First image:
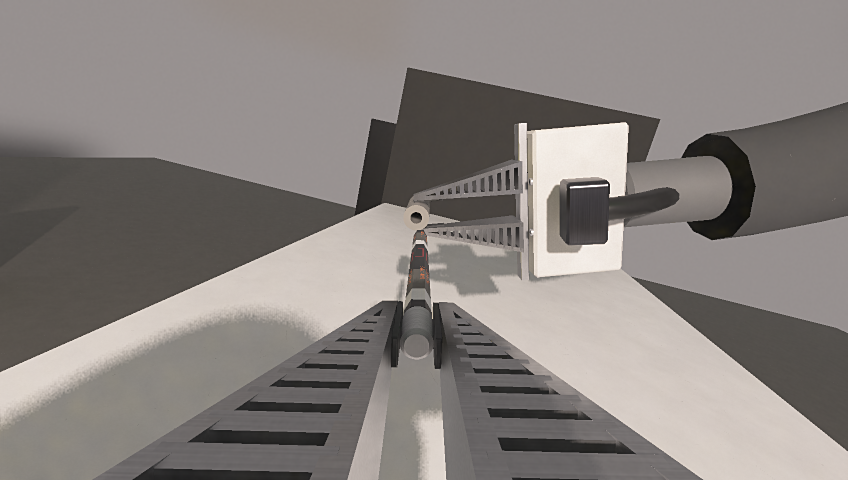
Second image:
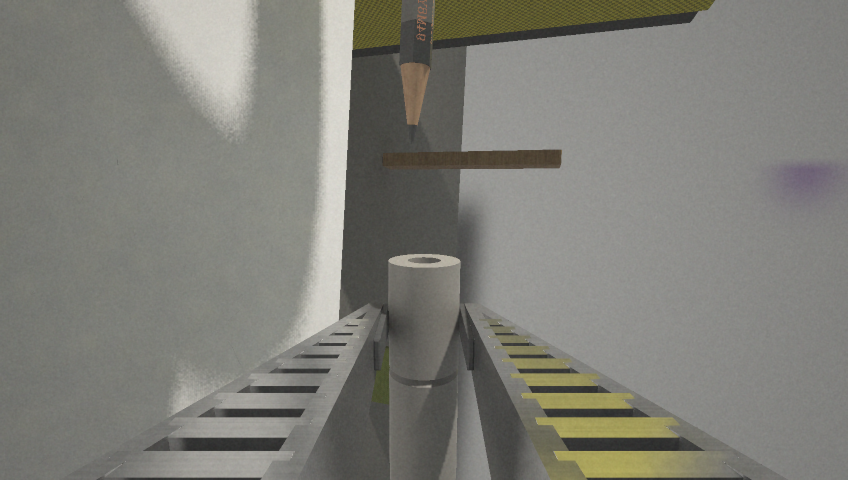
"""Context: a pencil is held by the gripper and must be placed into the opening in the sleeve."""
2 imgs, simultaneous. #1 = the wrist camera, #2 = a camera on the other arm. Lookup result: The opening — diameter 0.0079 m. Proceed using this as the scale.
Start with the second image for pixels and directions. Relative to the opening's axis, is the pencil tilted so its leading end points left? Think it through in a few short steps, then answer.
Leading end at [411, 143]
20 mm back along its center line: [416, 46]
If it were straight, that would be at [411, 47]
The difference has a component of 4.8 px right
At about 4.72 px/mm, that's 4.8 / 4.72 = 1.0 mm
Its tail end leans asin(1.0 / 20) = 3° that way, so its leading end points left
Final answer: yes

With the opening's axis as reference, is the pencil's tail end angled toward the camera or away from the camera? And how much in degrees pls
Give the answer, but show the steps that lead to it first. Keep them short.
If it were straight, the pencil would be seen about 97° from end-on
It's seen about 95° from end-on
Its tail end leans 97 - 95 = 2° toward the camera, so its leading end points away from the camera
Final answer: toward, 2°

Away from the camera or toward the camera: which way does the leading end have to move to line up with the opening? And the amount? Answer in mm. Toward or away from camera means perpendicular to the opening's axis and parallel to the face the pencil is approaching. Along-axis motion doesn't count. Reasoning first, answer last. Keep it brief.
Leading end at [411, 143], opening at [424, 260]
Gap along the axis ≈ 26.7 mm
Pushed straight in, it lands at [411, 262]
Its miss has a component of 2.8 px toward the camera
Scale that way ≈ 0.82 px/mm
Offset = 2.8 / 0.82 = 3.4 mm
Final answer: away, 3.4 mm

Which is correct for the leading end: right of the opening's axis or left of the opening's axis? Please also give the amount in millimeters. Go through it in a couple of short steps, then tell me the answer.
Leading end at [411, 143], opening at [424, 260]
Gap along the axis ≈ 26.7 mm
Pushed straight in, it lands at [411, 262]
Its miss has a component of 13.1 px left
Scale that way ≈ 4.27 px/mm
Offset = 13.1 / 4.27 = 3.1 mm
Final answer: left, 3.1 mm
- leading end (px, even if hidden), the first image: [420, 230]
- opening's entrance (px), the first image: [416, 217]
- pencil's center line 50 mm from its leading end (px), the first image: [419, 249]
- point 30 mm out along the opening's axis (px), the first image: [413, 227]
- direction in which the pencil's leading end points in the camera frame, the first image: [0.00, -0.19, 0.98]
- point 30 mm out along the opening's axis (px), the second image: [425, 130]
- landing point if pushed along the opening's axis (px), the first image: [421, 221]
